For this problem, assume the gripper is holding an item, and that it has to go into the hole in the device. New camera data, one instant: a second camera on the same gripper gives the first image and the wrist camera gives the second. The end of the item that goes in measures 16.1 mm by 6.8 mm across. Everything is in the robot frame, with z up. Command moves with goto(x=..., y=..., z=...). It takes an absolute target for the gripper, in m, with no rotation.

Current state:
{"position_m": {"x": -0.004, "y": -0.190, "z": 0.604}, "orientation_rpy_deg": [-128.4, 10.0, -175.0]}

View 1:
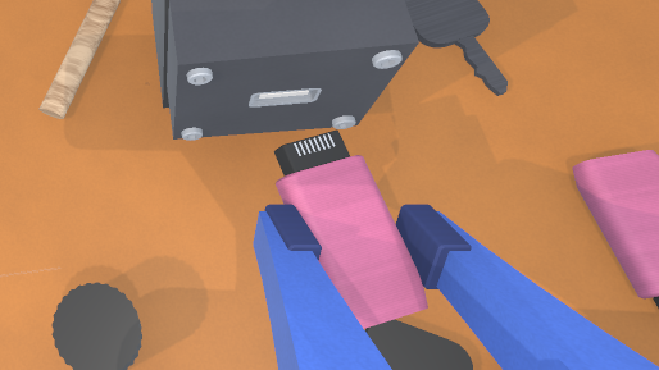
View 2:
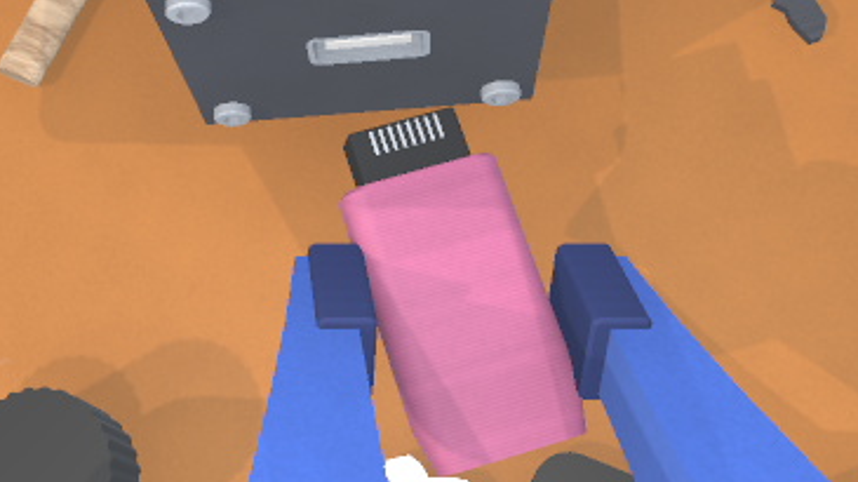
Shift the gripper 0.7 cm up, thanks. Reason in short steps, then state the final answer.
Now at {"x": -0.004, "y": -0.190, "z": 0.604}
Move by {"x": 0.000, "y": 0.000, "z": 0.007}
x: -0.004 + 0.000 = -0.004
y: -0.190 + 0.000 = -0.190
z: 0.604 + 0.007 = 0.611
Answer: goto(x=-0.004, y=-0.190, z=0.611)
